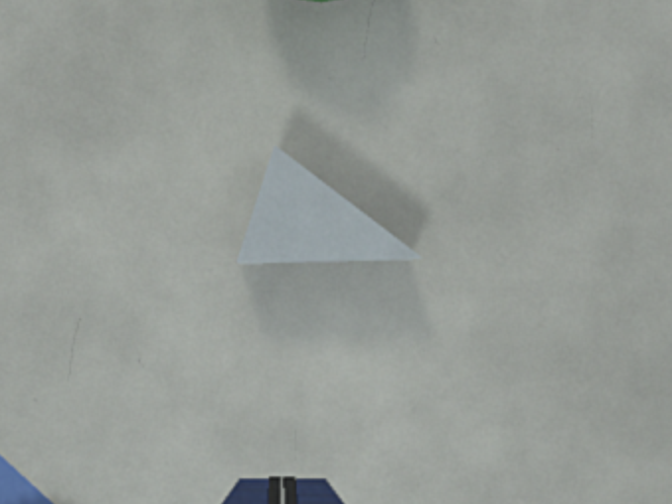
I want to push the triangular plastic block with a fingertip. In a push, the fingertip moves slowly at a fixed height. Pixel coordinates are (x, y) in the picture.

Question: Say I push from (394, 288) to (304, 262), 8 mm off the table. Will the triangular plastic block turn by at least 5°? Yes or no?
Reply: No
